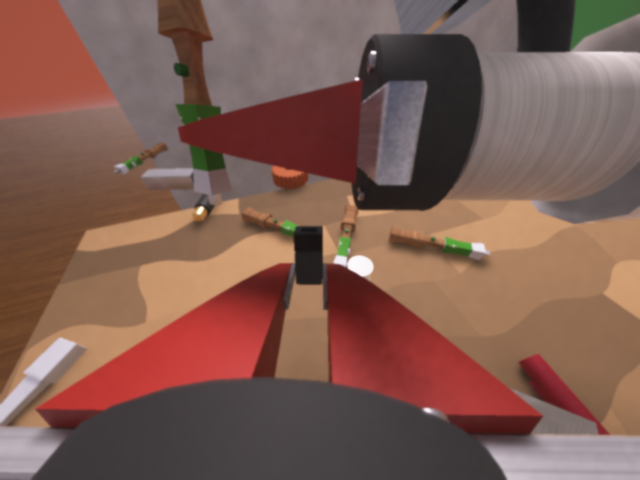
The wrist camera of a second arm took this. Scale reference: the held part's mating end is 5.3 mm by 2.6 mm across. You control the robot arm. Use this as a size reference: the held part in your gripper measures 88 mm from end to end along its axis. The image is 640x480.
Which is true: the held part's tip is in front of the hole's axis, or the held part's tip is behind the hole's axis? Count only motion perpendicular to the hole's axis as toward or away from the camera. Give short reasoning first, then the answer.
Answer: Tip at (216, 204), hole at (308, 229)
Gap along the axis ≈ 4.2 mm
Pushed straight in, it lands at (217, 213)
Its miss has a component of 24.5 px away from the viewer
Scale that way ≈ 0.8 px/mm
Offset = 24.5 / 0.8 = 30.6 mm
Answer: behind
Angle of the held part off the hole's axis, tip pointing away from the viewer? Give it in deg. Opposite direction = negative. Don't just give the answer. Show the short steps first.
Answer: If it were straight, the held part would be seen about 75° from end-on
It's seen about 73° from end-on
Its tail end leans 75 - 73 = 2° toward the viewer, so its tip points away from the viewer
Answer: 2
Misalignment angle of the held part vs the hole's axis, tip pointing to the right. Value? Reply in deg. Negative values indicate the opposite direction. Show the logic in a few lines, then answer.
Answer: Tip at (216, 204)
50 mm back along its center line: (192, 68)
If it were straight, that would be at (189, 69)
The difference has a component of 4.1 px to the right
At about 3.09 px/mm, that's 4.1 / 3.09 = 1.3 mm
Its tail end leans asin(1.3 / 50) = 1° that way, so its tip points to the left
Answer: -1
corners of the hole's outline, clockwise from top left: (301, 227), (316, 227), (316, 231), (300, 231)
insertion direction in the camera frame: [0.00, 0.90, 0.43]
